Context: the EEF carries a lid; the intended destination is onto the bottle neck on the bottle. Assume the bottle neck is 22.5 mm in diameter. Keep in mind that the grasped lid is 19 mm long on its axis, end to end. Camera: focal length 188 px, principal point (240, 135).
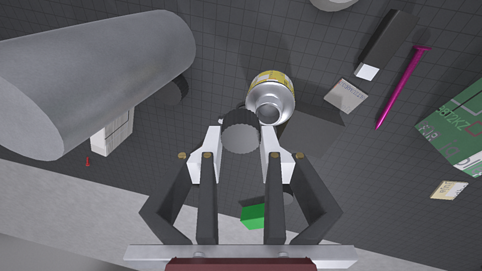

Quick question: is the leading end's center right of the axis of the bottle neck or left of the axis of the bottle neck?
left

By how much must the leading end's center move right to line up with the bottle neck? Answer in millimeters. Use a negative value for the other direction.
20

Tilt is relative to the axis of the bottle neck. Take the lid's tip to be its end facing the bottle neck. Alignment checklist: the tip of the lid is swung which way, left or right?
left

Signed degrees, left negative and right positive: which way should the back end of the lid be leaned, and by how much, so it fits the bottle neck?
-10.5°

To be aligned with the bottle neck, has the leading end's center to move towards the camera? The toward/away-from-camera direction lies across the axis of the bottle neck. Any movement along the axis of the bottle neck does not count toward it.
yes

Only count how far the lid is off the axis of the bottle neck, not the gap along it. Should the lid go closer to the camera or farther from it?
Closer
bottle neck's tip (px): (268, 115)
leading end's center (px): (241, 123)
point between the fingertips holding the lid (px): (241, 136)
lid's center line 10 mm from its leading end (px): (241, 131)
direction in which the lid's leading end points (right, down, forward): [0.00, -0.66, 0.75]
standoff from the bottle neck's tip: 11 mm
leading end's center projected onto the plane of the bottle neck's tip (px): (243, 117)
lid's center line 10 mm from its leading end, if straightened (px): (238, 130)
